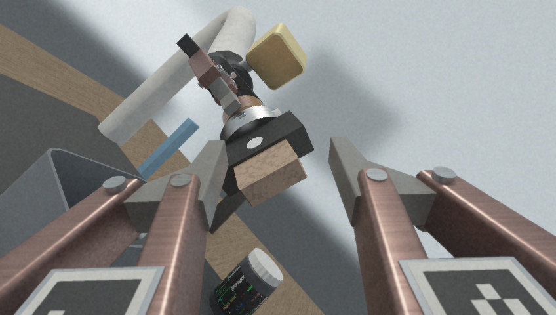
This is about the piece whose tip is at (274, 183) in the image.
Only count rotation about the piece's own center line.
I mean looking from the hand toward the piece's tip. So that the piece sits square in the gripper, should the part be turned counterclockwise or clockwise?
Clockwise
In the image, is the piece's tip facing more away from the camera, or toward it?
Toward
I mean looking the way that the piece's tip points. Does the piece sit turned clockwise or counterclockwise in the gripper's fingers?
Counterclockwise
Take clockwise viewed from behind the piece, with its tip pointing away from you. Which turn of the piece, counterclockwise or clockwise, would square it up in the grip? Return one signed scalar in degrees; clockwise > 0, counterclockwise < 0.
13
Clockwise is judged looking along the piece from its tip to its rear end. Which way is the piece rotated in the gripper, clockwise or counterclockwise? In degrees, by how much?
Clockwise, 13°
